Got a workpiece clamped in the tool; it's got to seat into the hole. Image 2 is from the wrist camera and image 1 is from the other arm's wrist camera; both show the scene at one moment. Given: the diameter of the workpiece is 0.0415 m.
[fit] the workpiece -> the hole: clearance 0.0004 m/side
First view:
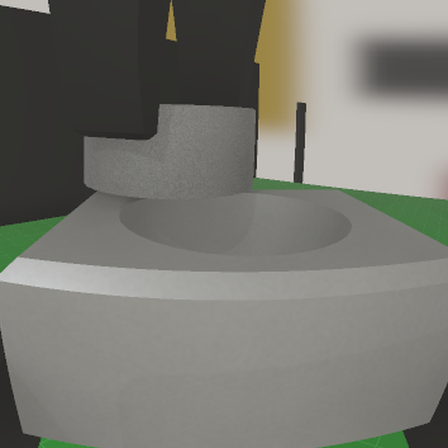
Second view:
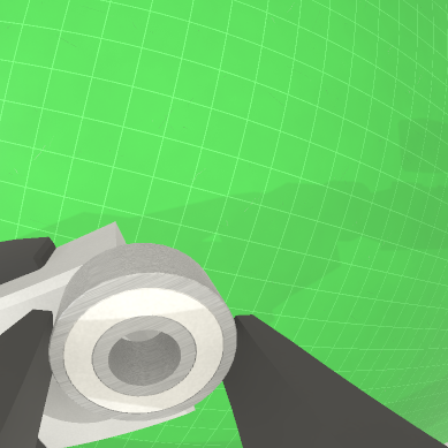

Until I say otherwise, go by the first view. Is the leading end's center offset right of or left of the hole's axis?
left
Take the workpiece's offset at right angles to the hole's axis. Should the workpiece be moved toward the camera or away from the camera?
toward the camera
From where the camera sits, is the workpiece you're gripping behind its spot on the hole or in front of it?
Behind
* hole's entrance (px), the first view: (235, 214)
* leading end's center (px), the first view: (168, 181)
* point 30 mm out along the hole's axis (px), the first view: (241, 48)
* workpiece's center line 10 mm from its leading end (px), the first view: (169, 141)
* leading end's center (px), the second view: (138, 317)
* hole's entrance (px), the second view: (76, 378)
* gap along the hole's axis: 1 mm
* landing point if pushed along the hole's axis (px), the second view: (138, 314)
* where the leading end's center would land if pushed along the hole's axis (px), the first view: (168, 187)
